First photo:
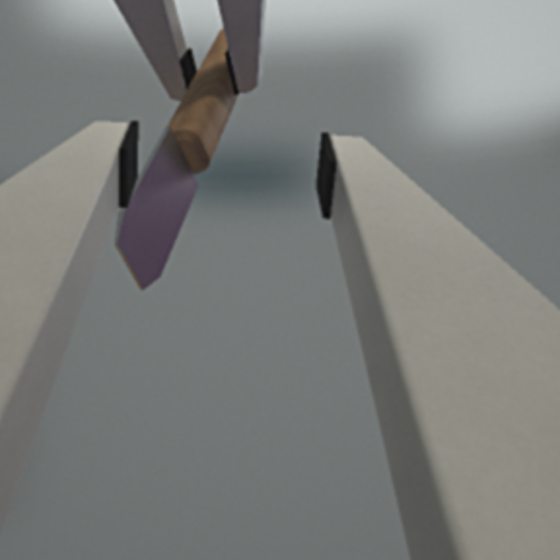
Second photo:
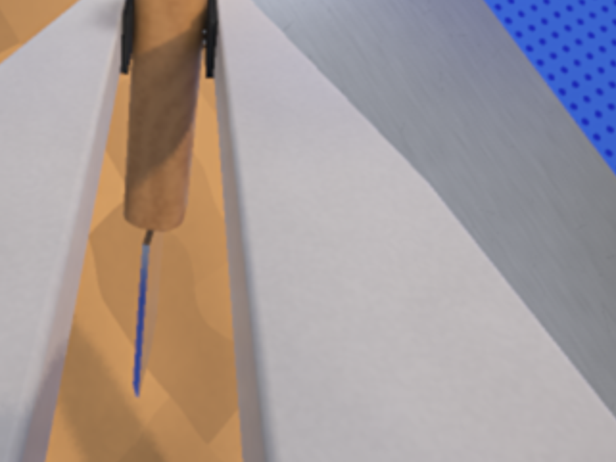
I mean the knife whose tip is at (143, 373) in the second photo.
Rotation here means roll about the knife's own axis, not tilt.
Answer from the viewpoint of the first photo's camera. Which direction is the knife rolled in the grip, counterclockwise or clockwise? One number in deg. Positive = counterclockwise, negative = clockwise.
+9.1
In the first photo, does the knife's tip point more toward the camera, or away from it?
toward
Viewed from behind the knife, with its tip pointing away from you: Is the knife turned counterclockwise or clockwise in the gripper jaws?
clockwise
